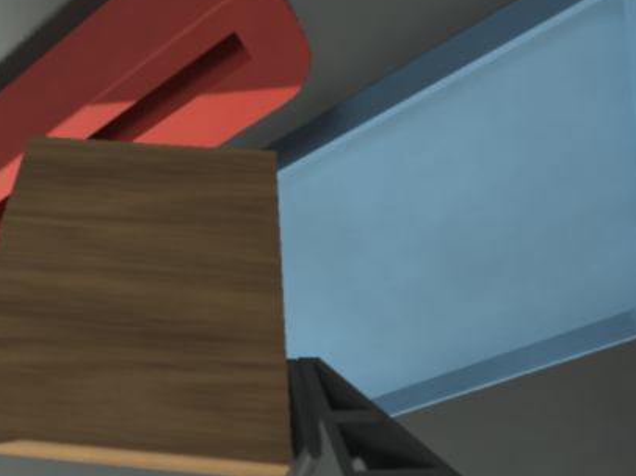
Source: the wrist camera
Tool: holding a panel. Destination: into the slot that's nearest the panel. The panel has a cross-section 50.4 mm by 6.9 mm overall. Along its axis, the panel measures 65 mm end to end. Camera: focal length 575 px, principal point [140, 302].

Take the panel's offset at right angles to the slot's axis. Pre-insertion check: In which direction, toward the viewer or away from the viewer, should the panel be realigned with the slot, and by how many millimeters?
Toward the viewer, 2 mm
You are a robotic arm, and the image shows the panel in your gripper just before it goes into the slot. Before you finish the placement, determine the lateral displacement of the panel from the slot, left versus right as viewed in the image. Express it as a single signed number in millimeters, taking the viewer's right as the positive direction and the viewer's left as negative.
+1 mm
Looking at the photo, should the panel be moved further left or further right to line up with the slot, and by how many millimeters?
Further left, 1 mm
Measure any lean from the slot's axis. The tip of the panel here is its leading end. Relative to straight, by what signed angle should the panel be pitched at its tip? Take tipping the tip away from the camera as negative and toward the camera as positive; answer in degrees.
-5°
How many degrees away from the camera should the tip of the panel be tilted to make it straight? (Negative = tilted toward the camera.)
5°
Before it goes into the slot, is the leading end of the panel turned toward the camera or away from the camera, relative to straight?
toward
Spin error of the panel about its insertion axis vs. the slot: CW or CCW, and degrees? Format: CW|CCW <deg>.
CW 38
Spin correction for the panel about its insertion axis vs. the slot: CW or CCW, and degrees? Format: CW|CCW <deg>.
CCW 38
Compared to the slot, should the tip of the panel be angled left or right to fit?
Left.
